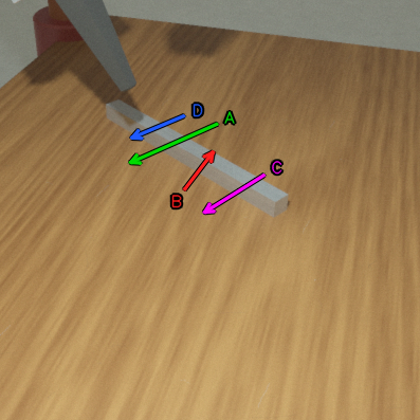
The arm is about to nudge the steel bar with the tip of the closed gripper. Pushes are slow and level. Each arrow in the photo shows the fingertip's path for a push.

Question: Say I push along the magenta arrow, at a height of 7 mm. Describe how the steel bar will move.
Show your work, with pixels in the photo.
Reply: The push goes from [263, 175] to [204, 212].
In the photo, it goes mostly left.
The center of mass is at [187, 152].
The push's line passes below the center of mass.
Pushing left, below the center of mass, turns it clockwise.
Answer: It slides, and turns clockwise by about 30° (seen from above).
